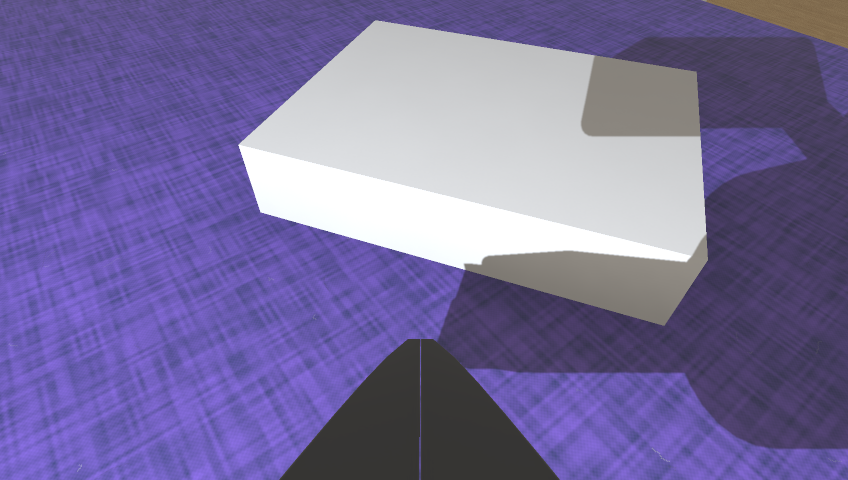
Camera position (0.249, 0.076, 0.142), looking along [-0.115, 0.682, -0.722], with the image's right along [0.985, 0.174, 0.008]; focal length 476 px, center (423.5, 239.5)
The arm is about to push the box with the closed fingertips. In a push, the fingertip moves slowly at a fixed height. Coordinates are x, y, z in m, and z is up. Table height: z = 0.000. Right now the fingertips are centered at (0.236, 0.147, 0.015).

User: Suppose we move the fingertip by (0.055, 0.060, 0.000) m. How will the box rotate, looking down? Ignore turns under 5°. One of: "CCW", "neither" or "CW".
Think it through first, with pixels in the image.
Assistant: The push goes from (420, 358) to (593, 239).
In the image, it goes mostly right.
The center of mass is at (487, 139).
The push's line passes below the center of mass.
Pushing right, below the center of mass, turns it counterclockwise.
Answer: CCW

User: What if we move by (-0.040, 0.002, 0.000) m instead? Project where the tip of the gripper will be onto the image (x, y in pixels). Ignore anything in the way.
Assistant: (294, 331)
